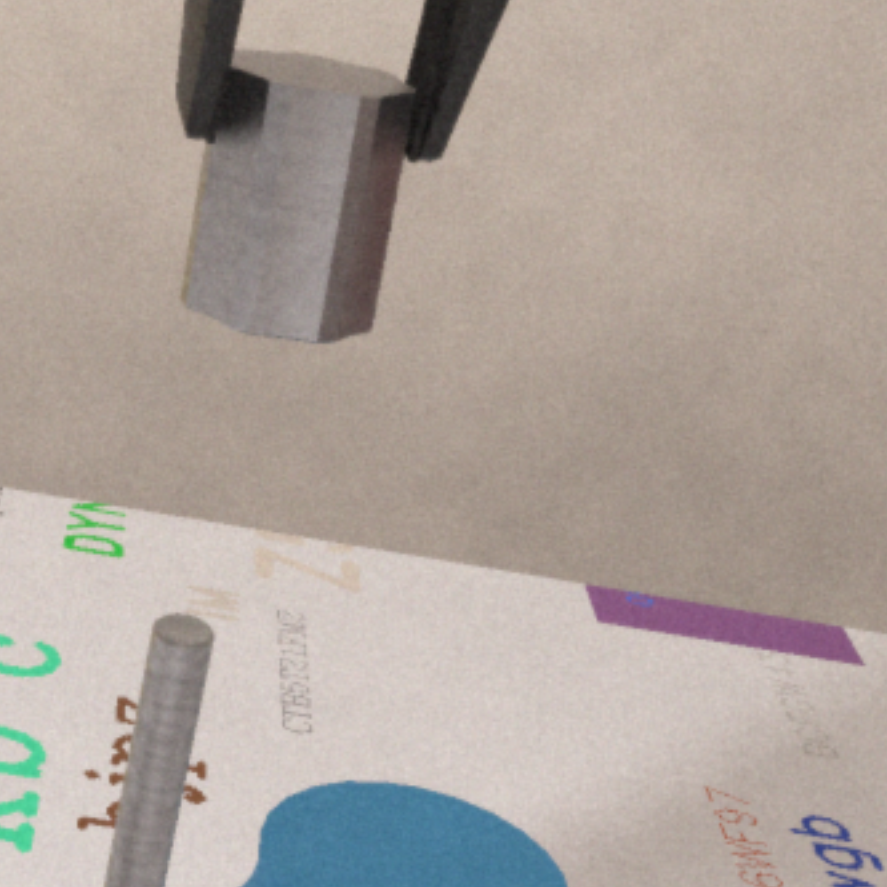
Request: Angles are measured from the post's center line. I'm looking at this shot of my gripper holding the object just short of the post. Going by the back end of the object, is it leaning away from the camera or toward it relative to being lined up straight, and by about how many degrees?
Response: Away from the camera, 8°

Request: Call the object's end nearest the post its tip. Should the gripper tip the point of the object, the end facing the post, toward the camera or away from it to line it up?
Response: Away from it

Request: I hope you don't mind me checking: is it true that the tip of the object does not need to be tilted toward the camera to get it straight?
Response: Yes

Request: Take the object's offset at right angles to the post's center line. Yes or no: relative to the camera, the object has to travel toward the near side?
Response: No

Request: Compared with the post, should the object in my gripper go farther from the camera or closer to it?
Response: It should go farther from the camera.

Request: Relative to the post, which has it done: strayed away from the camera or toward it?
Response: toward

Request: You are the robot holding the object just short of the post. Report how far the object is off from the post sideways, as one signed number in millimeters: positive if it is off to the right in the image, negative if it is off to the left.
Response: +2.9 mm

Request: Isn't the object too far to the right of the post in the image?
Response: Yes
